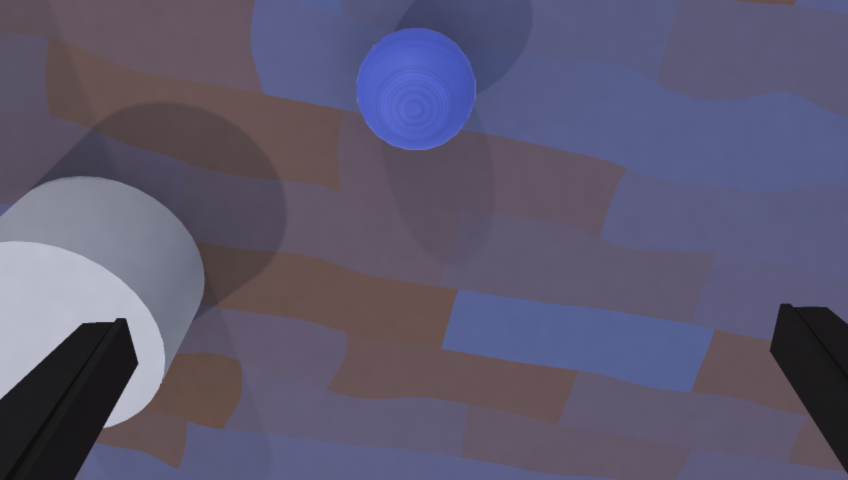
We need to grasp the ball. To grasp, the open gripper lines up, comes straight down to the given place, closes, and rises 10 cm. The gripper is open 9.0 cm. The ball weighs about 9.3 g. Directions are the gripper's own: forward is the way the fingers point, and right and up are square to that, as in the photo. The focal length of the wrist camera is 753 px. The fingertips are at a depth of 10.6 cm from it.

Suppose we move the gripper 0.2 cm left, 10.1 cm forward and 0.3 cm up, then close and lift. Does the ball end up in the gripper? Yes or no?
Yes

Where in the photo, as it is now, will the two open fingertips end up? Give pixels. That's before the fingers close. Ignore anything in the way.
(263, 95) and (613, 84)

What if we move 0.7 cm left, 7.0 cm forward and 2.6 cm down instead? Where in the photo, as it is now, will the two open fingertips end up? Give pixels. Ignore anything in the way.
(229, 255) and (606, 246)

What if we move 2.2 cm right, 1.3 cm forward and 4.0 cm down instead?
(324, 473) and (826, 466)

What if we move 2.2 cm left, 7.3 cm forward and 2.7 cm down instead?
(174, 254) and (542, 245)

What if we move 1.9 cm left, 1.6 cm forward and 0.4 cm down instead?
(57, 304) and (609, 291)

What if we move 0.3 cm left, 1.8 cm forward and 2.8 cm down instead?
(185, 407) and (688, 398)
